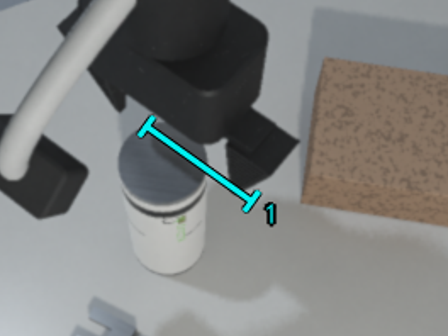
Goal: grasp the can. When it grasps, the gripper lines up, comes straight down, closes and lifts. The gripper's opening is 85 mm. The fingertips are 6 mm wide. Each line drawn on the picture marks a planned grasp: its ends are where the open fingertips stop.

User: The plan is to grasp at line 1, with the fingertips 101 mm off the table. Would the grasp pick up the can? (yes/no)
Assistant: no
